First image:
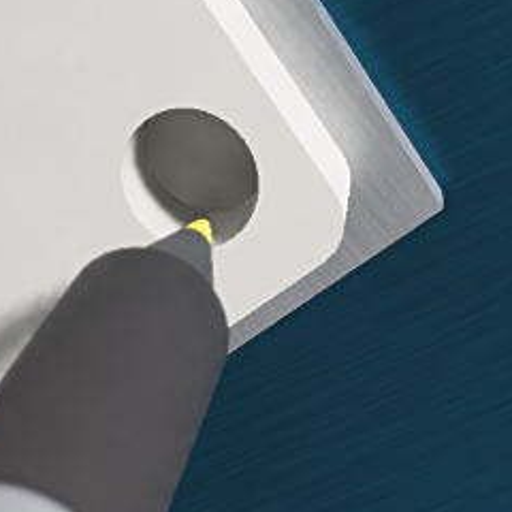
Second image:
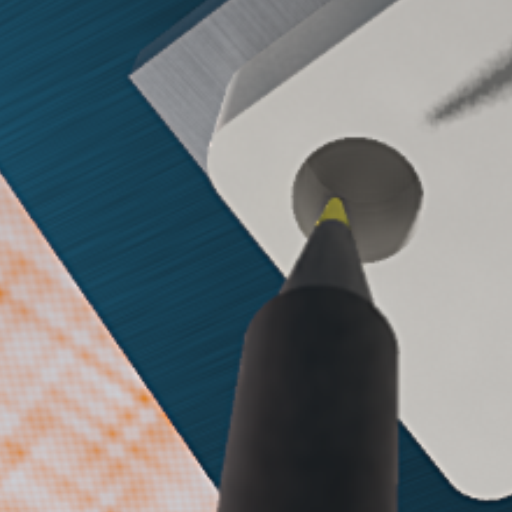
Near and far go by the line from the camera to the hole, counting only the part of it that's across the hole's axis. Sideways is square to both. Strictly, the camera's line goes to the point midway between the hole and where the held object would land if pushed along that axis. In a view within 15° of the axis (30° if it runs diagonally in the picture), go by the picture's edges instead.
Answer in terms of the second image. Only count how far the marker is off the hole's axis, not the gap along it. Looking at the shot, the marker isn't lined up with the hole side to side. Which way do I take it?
Right
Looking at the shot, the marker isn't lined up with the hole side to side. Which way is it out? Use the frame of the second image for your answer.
Left
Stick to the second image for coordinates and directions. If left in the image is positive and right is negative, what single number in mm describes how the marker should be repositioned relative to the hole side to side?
-3.1 mm
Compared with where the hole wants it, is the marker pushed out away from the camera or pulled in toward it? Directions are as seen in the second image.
Pulled in
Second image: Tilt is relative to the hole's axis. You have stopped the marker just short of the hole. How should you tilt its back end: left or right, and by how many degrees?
Left, 2°
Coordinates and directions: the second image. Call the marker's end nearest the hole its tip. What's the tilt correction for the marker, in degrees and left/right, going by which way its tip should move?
2° right
